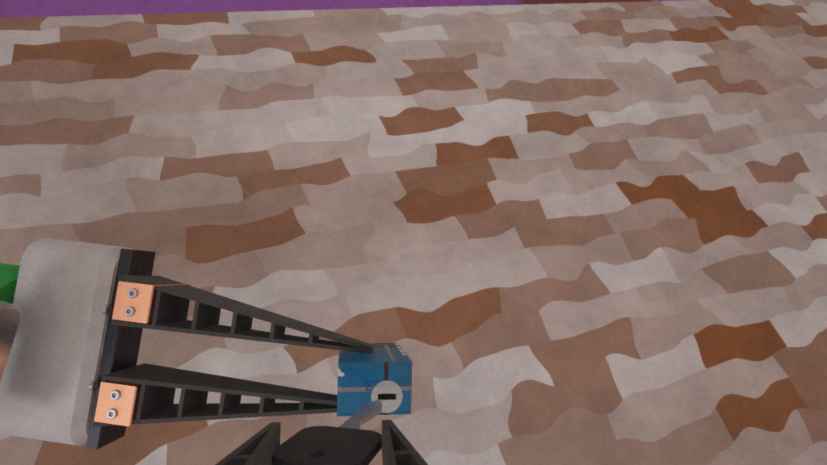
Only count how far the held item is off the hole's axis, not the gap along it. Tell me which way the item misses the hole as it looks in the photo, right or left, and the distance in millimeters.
Left, 3.9 millimeters
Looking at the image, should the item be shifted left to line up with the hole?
No
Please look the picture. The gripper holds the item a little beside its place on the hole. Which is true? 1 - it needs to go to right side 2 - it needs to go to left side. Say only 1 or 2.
1
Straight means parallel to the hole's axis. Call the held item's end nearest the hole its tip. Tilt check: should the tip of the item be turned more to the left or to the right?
left
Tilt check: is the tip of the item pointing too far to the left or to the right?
right
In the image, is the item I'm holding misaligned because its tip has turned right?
Yes
